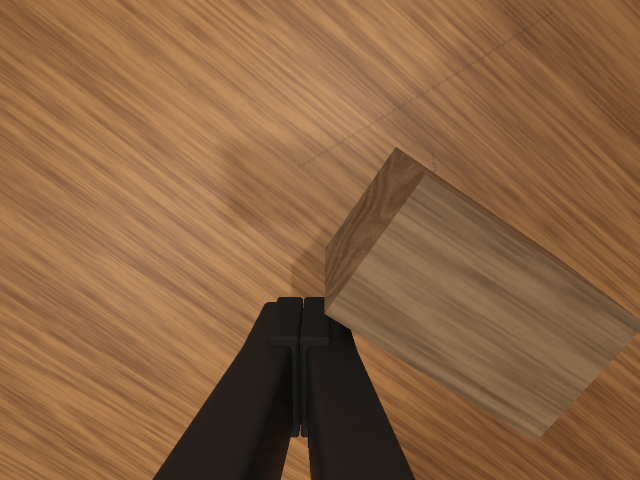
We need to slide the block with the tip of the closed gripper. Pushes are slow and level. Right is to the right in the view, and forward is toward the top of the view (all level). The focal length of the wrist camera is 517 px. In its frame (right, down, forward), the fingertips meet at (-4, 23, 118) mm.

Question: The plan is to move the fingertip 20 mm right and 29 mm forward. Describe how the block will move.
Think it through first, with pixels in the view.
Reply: The push goes from (303, 341) to (398, 217).
In the view, it goes mostly up.
The center of mass is at (458, 279). Projected to the push's height, it's at (454, 272).
The push's line passes left of the center of mass.
Pushing up, left of the center of mass, turns it clockwise.
Answer: It slides, and turns clockwise by about 50° (seen from above).
